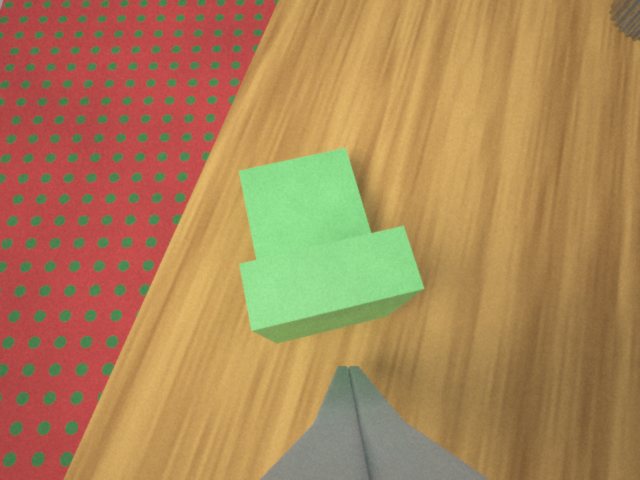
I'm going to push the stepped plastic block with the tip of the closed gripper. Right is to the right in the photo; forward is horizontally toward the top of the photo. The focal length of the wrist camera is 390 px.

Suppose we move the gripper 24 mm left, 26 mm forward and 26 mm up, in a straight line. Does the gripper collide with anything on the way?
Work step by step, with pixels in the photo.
Path of the gripper's tip: (348, 380) to (279, 302)
Height above the table: 20 mm to 47 mm
After 22 mm, a finger hits the stepped plastic block at (305, 328).
Answer: Yes

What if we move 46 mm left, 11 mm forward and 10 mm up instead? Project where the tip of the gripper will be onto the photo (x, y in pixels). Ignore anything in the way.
(225, 350)

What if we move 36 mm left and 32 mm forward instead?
(259, 297)

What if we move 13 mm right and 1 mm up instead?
(381, 380)

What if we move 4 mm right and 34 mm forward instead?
(355, 292)

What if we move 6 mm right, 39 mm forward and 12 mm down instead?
(357, 286)
